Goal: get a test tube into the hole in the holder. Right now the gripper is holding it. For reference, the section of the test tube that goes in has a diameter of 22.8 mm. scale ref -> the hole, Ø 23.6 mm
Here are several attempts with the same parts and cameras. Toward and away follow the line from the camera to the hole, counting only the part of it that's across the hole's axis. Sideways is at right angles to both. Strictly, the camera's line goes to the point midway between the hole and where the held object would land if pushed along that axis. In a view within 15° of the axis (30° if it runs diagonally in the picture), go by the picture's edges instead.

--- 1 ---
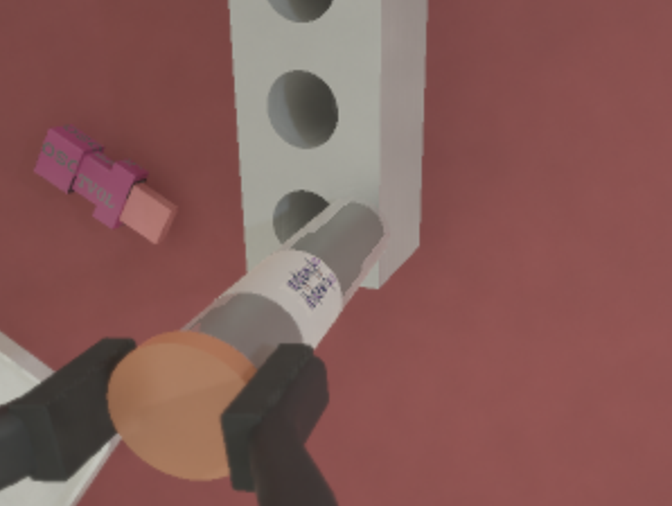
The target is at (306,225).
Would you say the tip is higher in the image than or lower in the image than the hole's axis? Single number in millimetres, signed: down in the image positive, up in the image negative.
0.1
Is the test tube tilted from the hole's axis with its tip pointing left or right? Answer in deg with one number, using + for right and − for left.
-5
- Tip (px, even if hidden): (356,230)
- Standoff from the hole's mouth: 3.6 mm

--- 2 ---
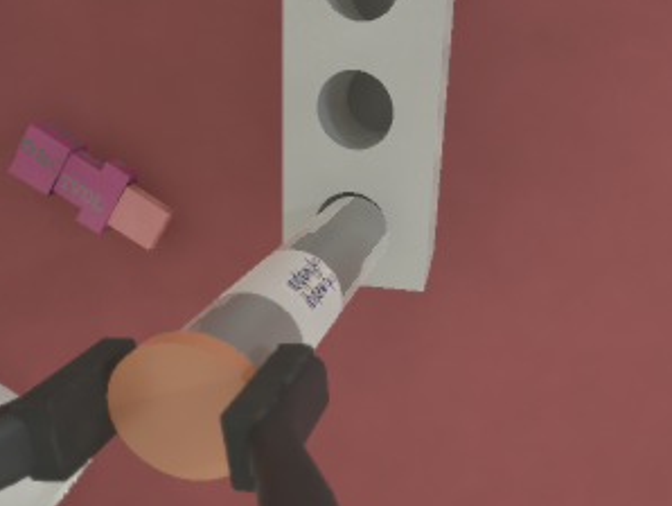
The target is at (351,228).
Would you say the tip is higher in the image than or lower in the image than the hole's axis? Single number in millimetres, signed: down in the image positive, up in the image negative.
0.5
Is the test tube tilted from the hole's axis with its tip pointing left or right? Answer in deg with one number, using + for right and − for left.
5
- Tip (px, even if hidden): (356,230)
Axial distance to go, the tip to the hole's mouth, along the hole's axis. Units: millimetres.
Can't tell exactly from this far: about 0 to 19 mm. A closer look would settle it.

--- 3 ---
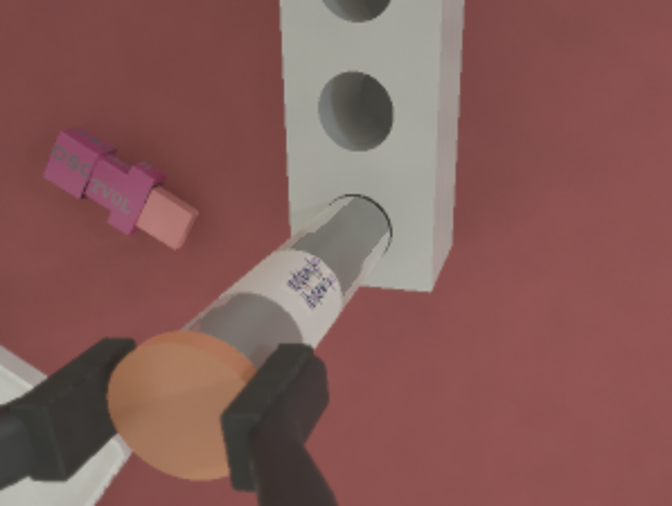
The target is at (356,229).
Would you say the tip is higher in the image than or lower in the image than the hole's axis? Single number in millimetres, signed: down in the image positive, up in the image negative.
0.0
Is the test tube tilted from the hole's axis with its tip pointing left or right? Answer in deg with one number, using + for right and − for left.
0
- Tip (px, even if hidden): (356,230)
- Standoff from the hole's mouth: 0.9 mm

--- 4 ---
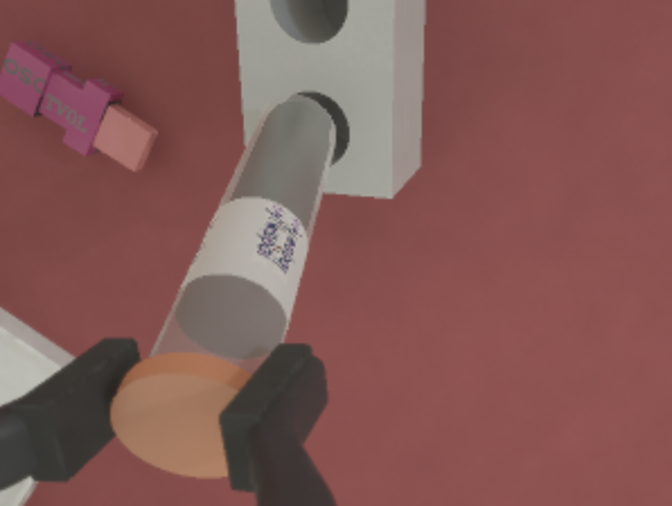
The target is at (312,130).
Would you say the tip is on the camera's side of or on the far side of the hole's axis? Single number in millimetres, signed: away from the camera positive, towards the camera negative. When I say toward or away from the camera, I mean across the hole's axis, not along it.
1.0
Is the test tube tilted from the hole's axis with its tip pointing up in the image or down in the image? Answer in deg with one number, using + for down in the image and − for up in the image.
-18
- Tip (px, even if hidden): (298,129)
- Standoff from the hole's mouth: 8.2 mm

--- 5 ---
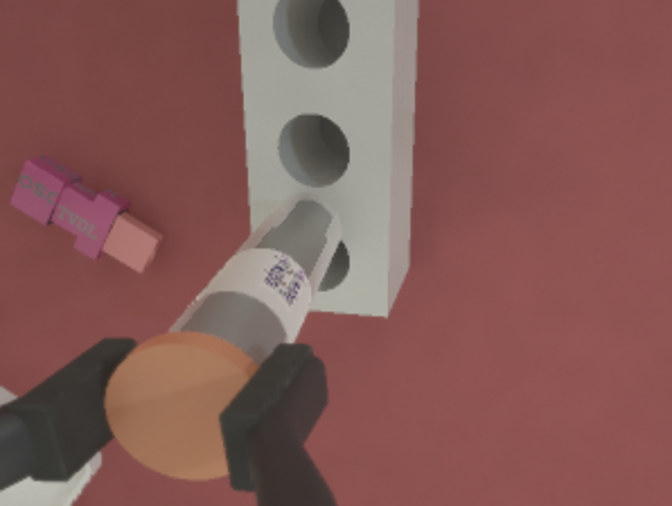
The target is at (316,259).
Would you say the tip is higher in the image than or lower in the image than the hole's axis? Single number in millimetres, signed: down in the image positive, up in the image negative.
-14.3
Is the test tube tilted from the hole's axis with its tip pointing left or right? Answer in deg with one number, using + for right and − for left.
-5
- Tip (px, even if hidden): (306,227)
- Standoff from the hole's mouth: 10.2 mm

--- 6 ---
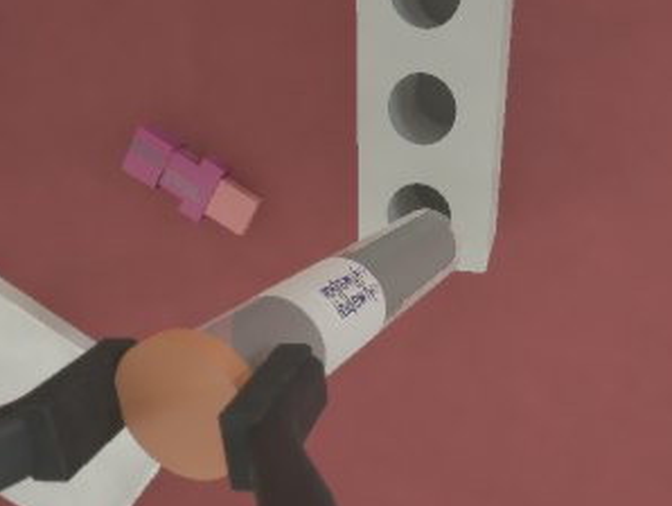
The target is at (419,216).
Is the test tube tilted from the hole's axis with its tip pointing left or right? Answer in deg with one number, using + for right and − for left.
11
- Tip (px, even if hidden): (429,243)
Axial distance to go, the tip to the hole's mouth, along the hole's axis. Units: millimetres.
Can't tell exactly from this far: about 23 to 51 mm. A closer look would settle it.

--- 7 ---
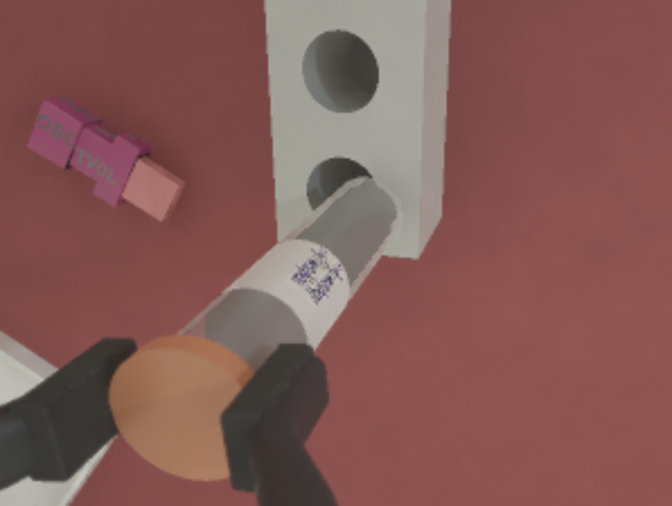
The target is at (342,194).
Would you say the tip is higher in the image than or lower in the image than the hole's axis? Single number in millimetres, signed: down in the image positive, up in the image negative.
4.9
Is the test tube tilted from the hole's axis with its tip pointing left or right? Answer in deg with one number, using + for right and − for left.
2
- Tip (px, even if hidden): (368,211)
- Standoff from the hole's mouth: 2.1 mm

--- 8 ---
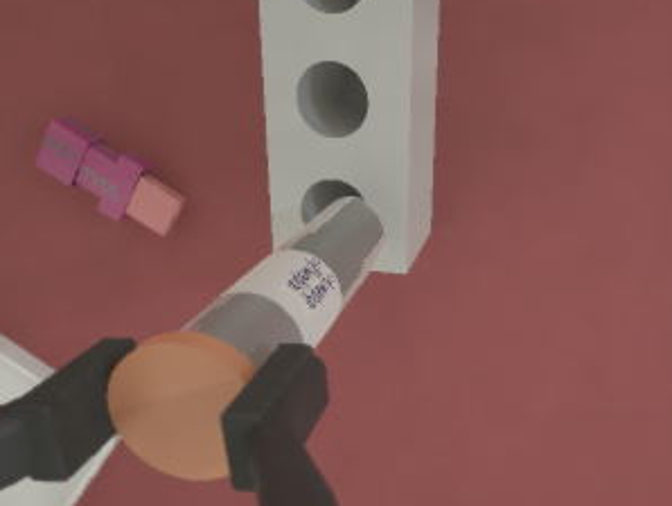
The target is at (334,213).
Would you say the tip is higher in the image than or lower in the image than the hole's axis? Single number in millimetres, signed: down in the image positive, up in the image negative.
2.4
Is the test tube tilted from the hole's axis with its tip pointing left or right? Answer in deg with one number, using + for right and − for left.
0
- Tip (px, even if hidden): (355,230)
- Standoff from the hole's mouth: 12.2 mm
